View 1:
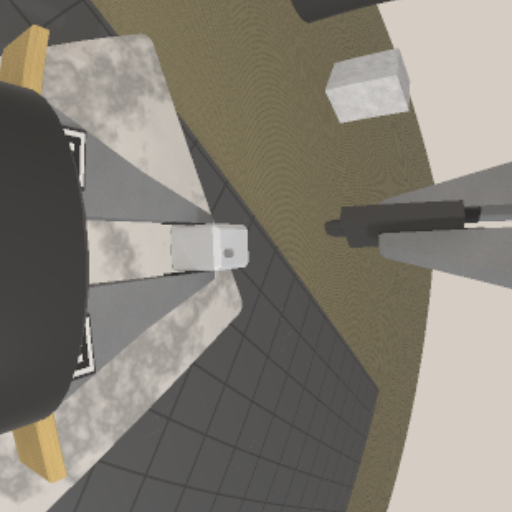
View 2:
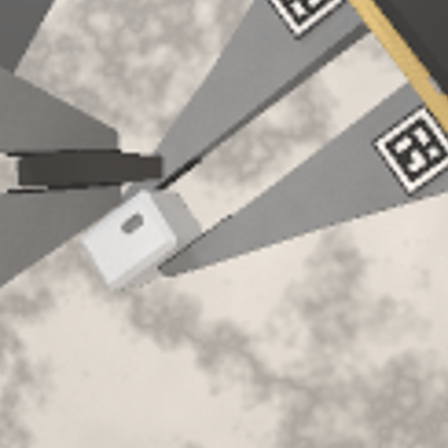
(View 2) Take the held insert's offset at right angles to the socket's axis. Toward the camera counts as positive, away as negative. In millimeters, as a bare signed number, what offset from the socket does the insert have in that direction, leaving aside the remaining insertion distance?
28.6

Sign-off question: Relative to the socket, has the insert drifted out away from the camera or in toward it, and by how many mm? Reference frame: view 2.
In toward the camera, 28.6 mm

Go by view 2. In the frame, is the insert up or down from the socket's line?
It's up from the line in the frame.

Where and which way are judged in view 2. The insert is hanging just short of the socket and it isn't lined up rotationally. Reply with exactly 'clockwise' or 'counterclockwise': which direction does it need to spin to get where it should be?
counterclockwise
